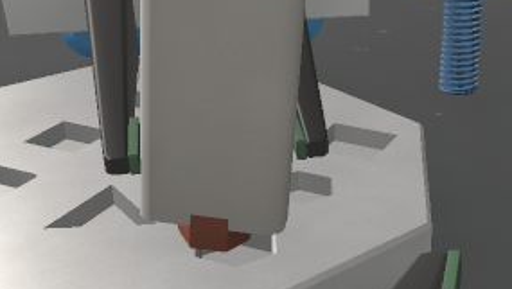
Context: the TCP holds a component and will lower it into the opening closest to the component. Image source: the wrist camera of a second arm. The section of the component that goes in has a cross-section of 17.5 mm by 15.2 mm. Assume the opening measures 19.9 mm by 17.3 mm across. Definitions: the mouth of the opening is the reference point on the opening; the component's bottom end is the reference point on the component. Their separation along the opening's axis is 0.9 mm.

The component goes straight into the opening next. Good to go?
No. Swing the component's top 6° left, pivoting on its tip. Roll it 20° clockwise, as seen from its top. Move the component 5 mm right and 3 mm to the near side. Then guide it straight in.
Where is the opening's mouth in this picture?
[236, 243]
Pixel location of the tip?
[214, 236]
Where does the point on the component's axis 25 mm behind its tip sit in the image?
[218, 140]
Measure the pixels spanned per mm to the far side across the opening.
2.1
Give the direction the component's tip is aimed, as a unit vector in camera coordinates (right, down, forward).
[-0.14, 0.88, 0.46]
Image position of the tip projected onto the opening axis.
[235, 240]
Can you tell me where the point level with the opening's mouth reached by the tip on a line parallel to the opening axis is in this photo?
[214, 239]
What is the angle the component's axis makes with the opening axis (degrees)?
6°
